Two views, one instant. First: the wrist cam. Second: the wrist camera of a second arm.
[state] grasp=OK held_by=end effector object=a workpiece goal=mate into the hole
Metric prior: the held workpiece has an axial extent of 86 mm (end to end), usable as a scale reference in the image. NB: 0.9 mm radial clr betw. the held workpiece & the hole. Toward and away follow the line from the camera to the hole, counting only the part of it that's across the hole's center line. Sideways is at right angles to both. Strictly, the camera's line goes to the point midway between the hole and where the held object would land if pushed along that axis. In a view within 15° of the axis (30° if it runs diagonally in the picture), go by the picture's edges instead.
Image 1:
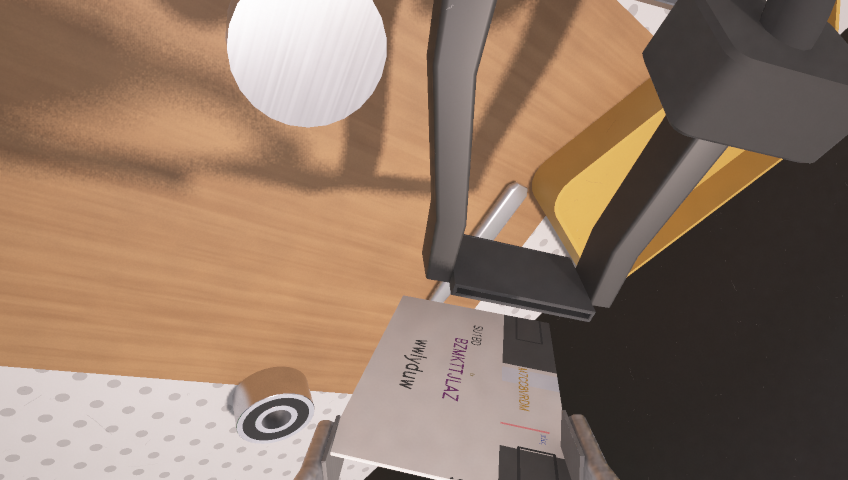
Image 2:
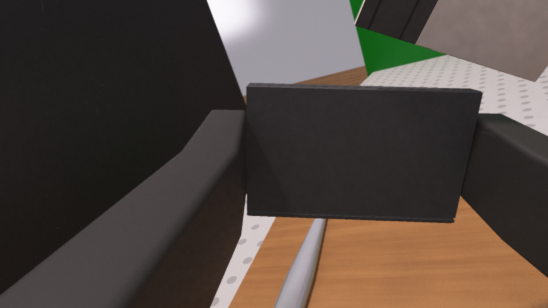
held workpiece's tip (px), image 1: (474, 309)
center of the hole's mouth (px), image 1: (525, 304)
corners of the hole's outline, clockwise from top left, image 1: (458, 288), (590, 314), (588, 319), (455, 293)
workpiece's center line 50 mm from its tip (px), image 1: (462, 385)
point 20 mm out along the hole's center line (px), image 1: (536, 341)
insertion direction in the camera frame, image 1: [-0.04, -0.56, 0.82]
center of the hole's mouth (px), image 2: (361, 86)
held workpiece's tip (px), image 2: (450, 55)
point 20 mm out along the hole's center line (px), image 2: (370, 1)
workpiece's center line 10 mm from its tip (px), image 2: (474, 14)
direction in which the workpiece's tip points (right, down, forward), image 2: [-0.29, 0.80, 0.52]
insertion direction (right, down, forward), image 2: [-0.02, 0.95, 0.32]
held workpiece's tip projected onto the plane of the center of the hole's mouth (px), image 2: (444, 88)
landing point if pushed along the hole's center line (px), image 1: (472, 295)

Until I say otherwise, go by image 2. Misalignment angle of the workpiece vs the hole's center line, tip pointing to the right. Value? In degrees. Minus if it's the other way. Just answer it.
-19.7

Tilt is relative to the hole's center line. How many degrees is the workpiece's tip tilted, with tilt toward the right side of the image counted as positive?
-19.7°

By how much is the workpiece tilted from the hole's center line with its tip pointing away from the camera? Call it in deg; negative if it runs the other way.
7.5

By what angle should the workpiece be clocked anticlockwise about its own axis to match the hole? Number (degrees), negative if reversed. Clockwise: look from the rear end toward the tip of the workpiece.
-9.8

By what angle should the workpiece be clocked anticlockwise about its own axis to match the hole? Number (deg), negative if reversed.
-9.8

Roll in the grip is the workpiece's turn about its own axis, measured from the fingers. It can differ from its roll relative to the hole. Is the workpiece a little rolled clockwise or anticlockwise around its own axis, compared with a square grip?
clockwise

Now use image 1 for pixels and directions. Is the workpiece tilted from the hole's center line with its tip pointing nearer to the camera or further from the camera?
further

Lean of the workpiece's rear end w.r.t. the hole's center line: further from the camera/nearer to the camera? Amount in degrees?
nearer, 19.9°
